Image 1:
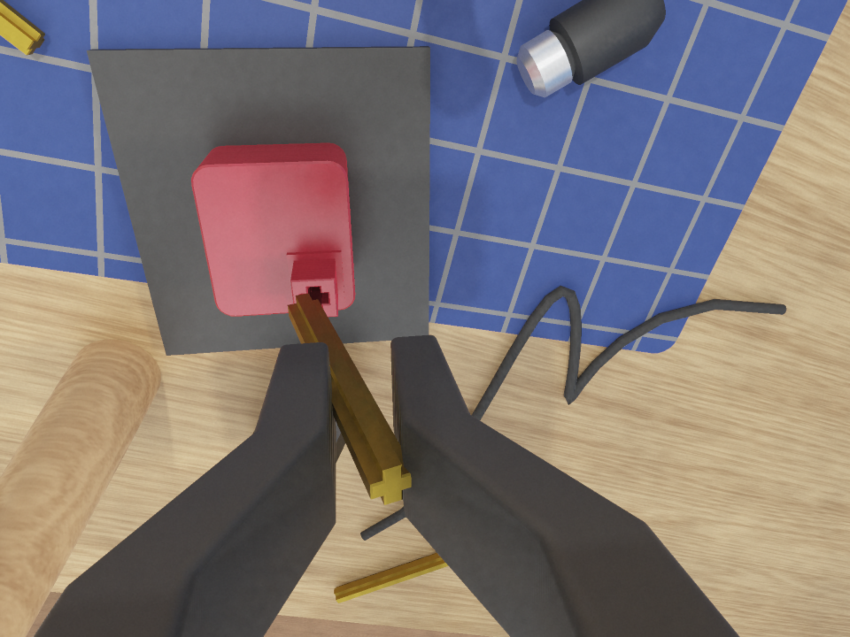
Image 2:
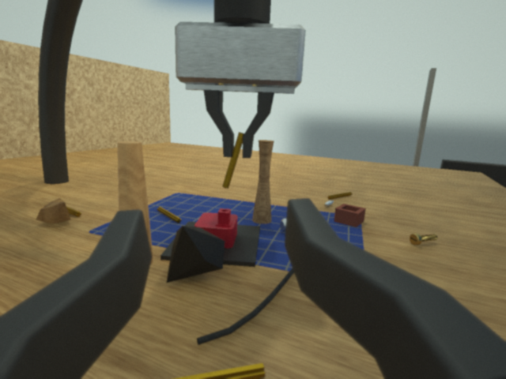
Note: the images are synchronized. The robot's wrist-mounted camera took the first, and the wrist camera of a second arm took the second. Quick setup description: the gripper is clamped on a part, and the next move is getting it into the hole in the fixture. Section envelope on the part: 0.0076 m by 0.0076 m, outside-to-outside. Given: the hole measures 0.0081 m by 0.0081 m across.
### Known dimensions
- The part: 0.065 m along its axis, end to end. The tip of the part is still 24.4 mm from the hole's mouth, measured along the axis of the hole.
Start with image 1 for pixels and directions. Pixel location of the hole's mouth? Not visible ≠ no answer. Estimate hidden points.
(314, 299)

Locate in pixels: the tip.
(303, 307)

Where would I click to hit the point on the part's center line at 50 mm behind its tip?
(364, 428)

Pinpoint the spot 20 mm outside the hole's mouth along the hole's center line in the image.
(312, 334)

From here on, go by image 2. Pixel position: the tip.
(225, 187)

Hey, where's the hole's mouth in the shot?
(224, 210)

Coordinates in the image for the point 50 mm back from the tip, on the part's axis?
(238, 146)

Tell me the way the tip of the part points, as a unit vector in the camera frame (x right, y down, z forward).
[-0.30, 0.91, 0.26]

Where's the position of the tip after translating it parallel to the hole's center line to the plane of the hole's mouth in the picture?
(224, 207)

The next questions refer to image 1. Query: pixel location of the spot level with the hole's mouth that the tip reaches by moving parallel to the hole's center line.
(307, 267)

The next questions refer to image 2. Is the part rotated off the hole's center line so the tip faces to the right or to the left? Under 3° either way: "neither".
left

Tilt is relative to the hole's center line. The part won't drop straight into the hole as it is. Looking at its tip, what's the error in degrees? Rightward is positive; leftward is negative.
-15.2°

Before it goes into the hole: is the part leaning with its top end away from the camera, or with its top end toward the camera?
toward

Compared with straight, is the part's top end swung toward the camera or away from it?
The top end is swung toward the camera.

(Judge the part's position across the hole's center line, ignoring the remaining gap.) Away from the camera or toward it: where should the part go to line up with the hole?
Toward it

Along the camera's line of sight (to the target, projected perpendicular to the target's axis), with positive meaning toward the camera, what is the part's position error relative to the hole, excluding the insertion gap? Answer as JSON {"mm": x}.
{"mm": -10.6}

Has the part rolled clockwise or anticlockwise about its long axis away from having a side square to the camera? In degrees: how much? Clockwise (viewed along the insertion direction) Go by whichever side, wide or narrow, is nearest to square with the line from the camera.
Hard to tell from this view: probably between 67.0° clockwise and 3.0° anticlockwise. I'd look again from closer, or from another side.

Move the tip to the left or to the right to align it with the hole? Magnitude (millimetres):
left, 0.5 mm

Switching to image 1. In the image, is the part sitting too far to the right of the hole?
No
